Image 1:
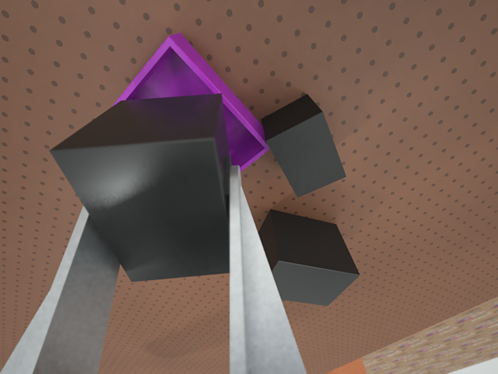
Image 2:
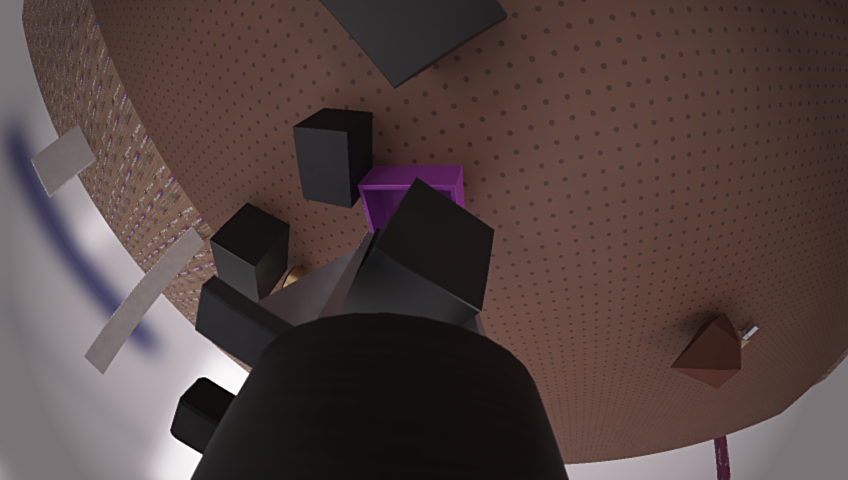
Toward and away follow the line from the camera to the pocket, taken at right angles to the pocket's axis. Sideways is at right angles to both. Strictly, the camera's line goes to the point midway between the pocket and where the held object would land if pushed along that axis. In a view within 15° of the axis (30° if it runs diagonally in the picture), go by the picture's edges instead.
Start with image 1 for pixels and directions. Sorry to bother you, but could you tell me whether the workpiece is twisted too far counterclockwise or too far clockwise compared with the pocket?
Clockwise
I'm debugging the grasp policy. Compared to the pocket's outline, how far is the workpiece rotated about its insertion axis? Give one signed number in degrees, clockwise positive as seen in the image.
38°
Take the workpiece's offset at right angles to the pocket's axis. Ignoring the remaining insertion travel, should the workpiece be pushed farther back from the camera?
No.
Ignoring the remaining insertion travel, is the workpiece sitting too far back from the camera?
Yes.
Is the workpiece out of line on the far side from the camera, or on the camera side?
On the far side from the camera, 9.5 mm.
